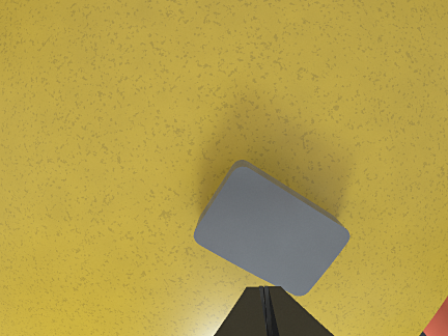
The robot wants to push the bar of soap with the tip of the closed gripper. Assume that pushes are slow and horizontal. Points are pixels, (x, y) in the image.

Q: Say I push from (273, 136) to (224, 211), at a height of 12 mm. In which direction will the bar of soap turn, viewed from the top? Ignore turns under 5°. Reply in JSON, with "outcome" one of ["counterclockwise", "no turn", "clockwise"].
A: {"outcome": "counterclockwise"}

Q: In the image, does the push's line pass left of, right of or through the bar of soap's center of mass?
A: Left of it
